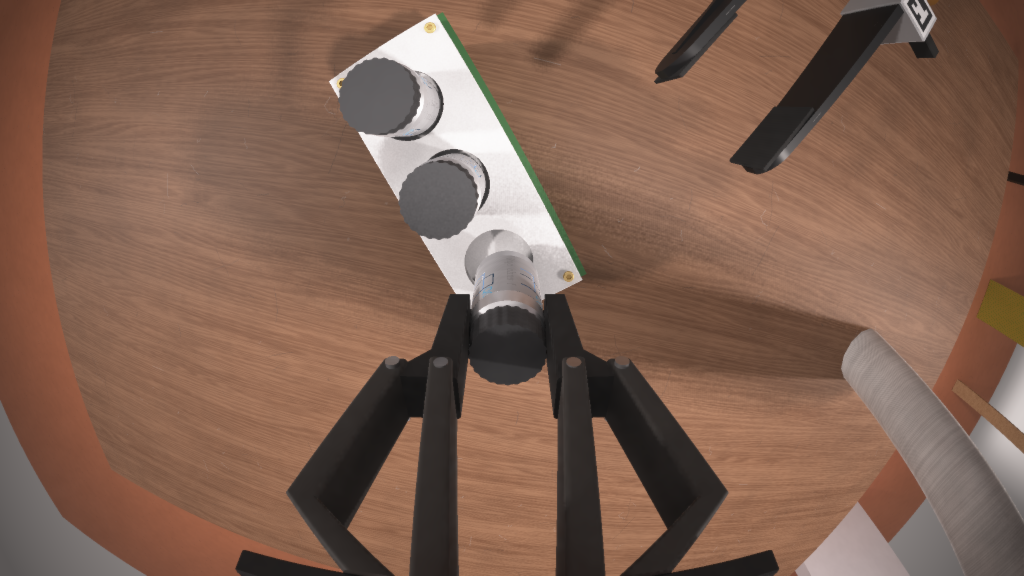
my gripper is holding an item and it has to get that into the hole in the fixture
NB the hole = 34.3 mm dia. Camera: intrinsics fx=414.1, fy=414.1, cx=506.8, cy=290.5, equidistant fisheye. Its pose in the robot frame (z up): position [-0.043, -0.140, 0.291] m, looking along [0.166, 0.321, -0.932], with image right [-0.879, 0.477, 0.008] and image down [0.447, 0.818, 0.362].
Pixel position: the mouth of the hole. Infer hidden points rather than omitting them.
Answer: (499, 263)

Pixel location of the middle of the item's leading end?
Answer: (506, 277)

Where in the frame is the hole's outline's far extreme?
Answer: (498, 295)

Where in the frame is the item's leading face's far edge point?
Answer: (506, 300)

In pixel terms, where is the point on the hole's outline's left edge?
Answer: (464, 263)

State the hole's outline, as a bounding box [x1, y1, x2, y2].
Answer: [464, 229, 533, 295]

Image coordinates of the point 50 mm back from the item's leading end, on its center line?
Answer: (507, 340)

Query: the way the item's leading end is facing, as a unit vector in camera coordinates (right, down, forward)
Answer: [-0.01, -0.50, 0.86]

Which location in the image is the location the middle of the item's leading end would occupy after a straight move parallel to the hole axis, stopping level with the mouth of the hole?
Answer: (506, 271)

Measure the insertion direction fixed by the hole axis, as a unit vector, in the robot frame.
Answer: [0.00, 0.00, -1.00]

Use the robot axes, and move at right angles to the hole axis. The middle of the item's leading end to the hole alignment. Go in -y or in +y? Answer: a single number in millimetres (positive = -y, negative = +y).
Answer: 5.7

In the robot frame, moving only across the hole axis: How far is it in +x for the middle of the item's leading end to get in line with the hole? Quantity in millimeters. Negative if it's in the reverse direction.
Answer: 1.2

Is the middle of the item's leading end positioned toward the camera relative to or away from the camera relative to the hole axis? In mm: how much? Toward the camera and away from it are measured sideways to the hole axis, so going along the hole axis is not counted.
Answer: away, 4.4 mm

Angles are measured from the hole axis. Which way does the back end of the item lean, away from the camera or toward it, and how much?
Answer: Away from the camera, 9 degrees.

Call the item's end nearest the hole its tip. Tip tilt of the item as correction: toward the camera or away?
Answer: As correction, the tip should be tilted 9° away from the camera.
